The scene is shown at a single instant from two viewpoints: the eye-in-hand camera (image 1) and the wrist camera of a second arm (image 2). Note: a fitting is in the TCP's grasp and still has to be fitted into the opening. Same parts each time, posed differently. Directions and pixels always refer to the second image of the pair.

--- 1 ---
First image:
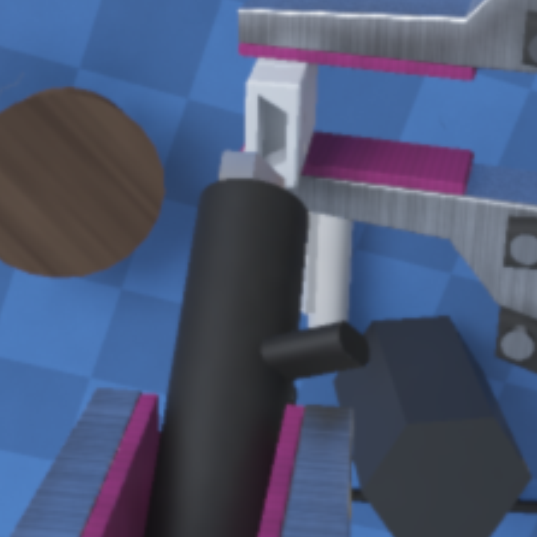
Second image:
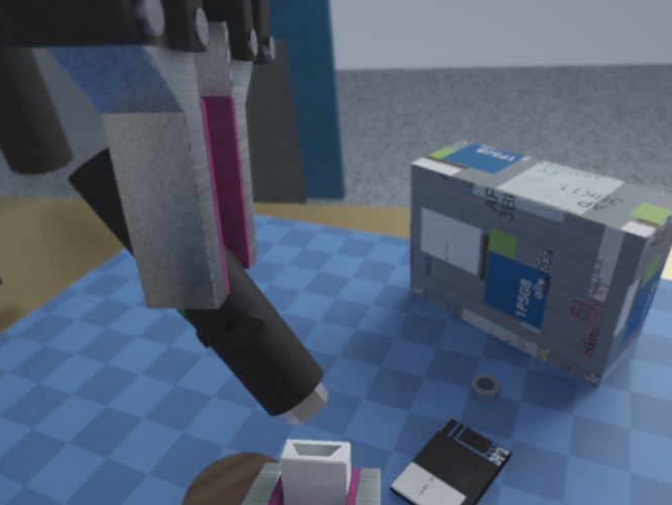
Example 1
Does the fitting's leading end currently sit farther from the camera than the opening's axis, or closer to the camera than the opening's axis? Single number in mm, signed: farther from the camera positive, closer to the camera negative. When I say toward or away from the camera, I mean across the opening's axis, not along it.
0.1
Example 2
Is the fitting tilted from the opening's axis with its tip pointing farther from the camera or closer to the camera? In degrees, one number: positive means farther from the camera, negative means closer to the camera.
-6
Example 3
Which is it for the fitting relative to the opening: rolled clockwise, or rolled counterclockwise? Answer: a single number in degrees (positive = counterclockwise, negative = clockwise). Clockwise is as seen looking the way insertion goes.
32
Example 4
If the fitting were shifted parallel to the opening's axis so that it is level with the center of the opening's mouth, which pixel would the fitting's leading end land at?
[314, 449]

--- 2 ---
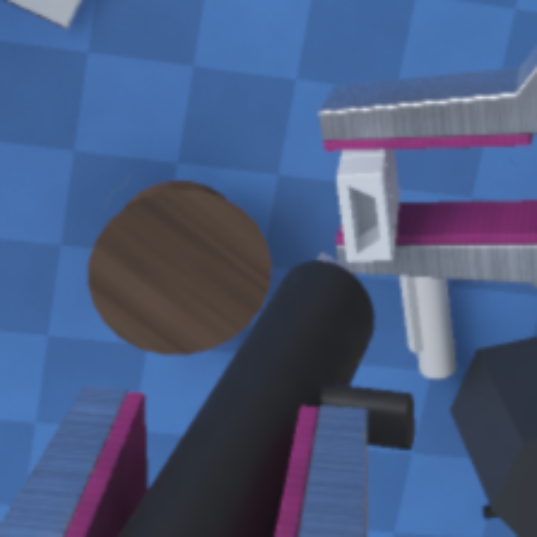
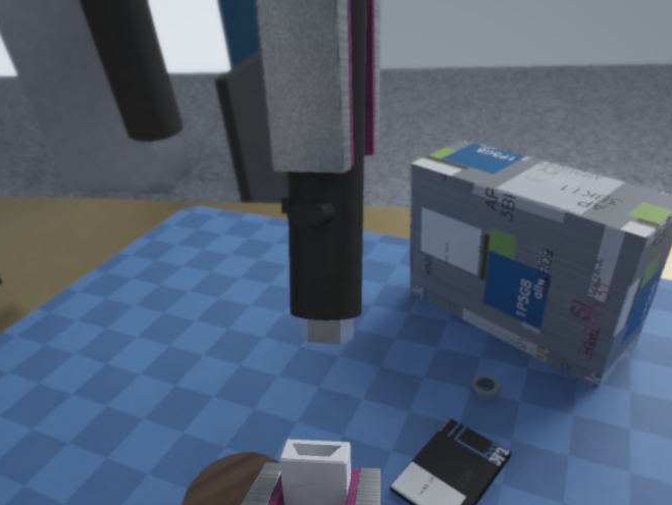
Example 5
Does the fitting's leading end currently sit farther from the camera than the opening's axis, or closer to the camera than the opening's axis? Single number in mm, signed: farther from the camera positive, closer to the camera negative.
0.7
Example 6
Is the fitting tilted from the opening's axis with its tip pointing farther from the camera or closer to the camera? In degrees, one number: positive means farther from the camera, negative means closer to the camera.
-10
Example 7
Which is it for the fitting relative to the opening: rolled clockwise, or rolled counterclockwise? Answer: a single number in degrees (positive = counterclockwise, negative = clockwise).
-3
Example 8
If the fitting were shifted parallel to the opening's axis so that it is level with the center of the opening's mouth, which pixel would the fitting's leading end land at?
[330, 446]

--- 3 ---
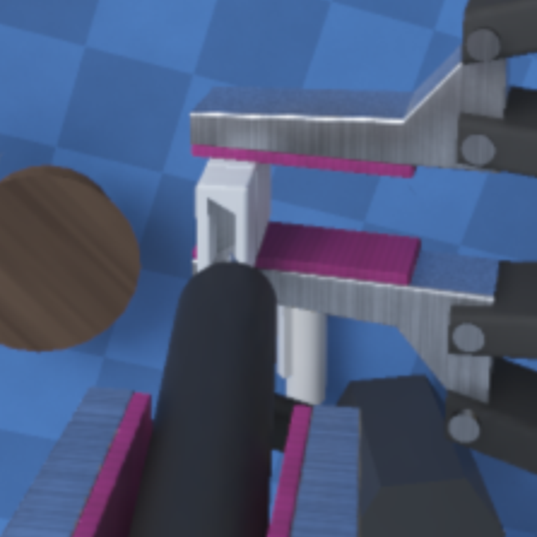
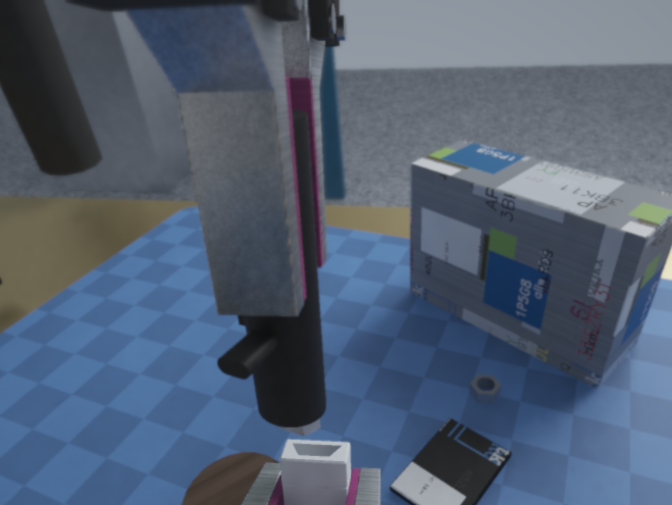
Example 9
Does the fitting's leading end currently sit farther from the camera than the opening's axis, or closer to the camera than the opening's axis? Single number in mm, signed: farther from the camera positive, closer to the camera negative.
-1.6
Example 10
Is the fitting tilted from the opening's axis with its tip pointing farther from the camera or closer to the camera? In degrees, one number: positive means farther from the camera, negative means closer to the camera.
6
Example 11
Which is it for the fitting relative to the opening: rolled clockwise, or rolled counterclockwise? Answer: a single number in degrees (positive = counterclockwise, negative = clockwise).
-19
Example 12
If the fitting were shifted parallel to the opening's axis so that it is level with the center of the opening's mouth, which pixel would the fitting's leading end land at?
[297, 456]

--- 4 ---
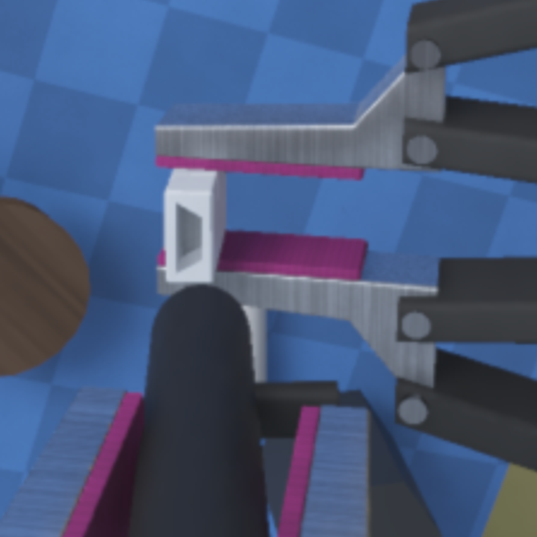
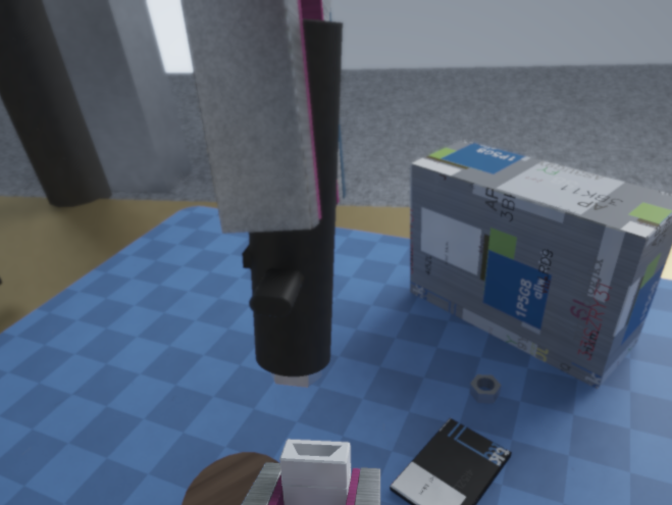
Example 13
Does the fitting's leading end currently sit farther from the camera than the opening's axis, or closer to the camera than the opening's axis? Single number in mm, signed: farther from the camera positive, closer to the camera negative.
-3.6
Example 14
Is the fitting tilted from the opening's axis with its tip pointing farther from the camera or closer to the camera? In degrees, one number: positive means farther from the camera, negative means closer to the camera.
7
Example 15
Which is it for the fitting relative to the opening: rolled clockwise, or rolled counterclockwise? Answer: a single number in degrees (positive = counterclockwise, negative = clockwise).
0
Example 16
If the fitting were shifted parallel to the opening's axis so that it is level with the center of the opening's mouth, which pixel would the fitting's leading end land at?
[299, 462]

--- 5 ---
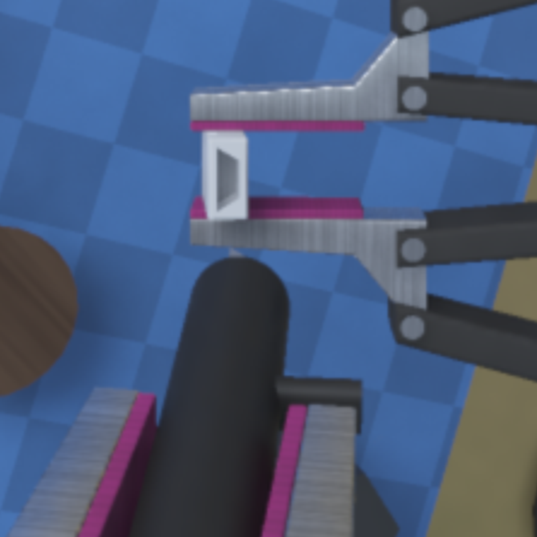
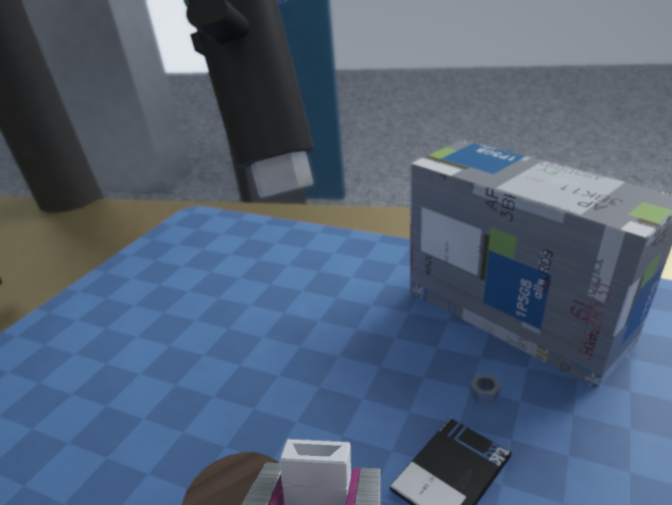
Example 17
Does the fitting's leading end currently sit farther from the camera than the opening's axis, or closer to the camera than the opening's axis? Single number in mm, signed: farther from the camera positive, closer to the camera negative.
2.7
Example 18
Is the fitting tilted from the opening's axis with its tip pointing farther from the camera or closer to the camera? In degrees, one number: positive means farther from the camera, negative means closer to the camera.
-13
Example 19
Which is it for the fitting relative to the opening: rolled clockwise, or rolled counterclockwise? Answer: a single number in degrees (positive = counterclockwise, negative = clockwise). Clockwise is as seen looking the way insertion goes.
0
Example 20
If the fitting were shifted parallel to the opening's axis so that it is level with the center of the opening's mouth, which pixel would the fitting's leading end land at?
[302, 443]

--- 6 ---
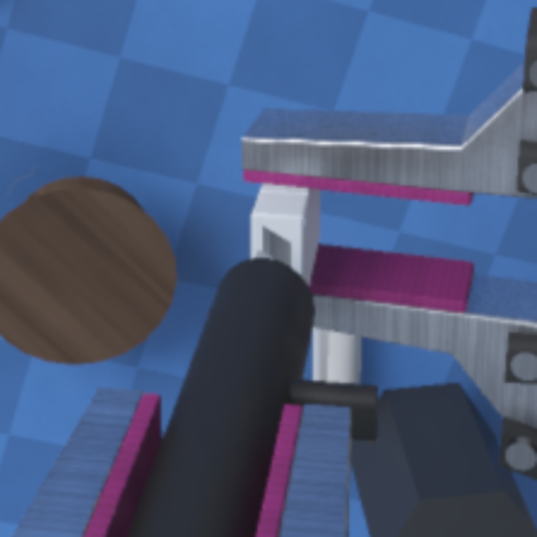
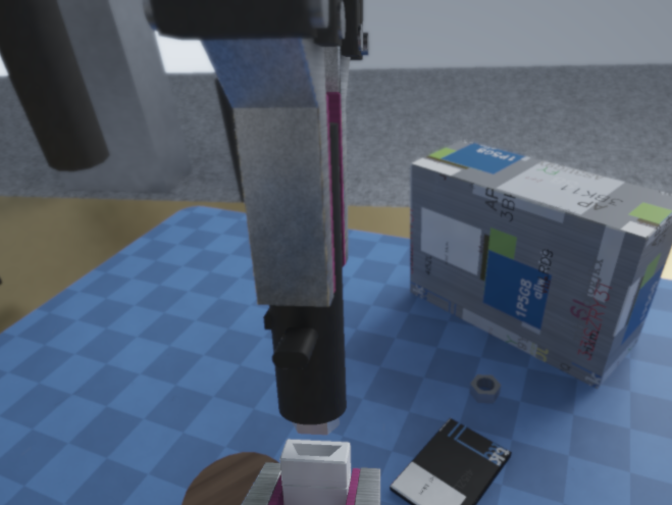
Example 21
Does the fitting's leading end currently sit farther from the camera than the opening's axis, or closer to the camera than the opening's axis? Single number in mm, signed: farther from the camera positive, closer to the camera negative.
0.0
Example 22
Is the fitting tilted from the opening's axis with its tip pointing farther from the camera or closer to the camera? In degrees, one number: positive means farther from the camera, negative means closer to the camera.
0
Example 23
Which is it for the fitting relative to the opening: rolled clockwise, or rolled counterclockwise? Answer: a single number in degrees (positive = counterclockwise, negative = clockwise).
0
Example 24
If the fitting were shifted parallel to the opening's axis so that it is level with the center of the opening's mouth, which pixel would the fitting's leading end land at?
[315, 450]
